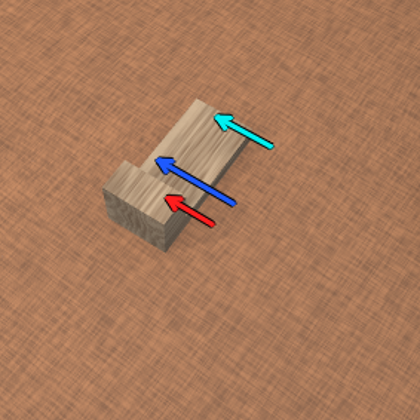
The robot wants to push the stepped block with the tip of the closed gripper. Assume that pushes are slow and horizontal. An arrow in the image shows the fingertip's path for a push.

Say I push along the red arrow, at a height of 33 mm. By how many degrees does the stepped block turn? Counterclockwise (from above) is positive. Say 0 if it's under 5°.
-16
